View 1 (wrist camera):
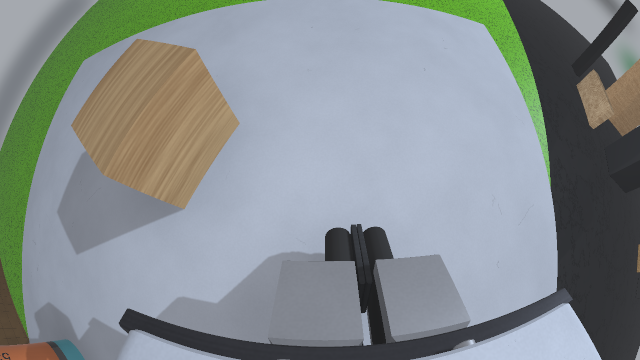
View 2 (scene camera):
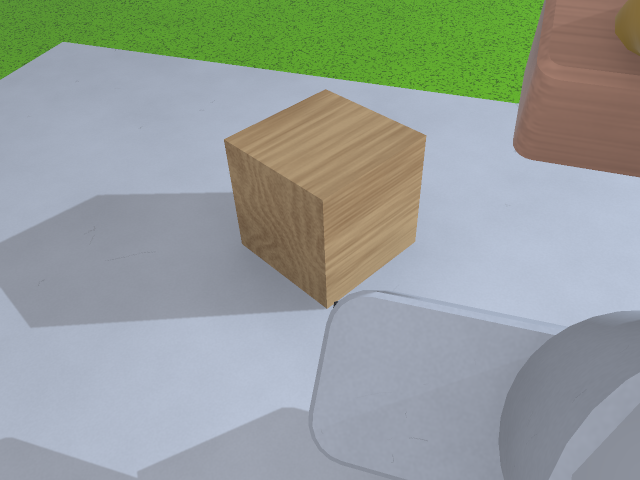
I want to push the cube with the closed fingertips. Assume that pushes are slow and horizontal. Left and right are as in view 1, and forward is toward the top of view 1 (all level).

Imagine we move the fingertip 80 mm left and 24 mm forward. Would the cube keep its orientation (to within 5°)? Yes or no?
No
